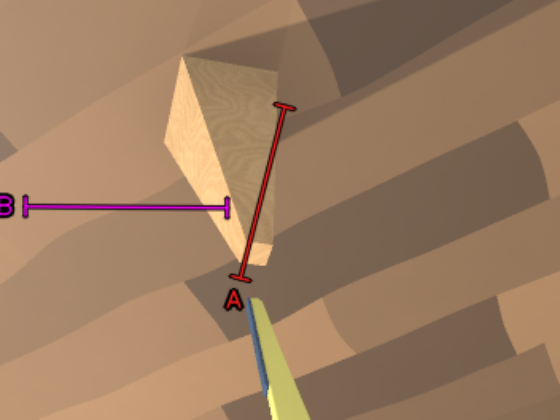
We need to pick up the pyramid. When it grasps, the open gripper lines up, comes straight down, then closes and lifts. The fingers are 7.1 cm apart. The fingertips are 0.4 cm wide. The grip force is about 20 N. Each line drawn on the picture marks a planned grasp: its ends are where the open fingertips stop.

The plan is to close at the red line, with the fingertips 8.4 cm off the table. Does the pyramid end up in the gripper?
Yes
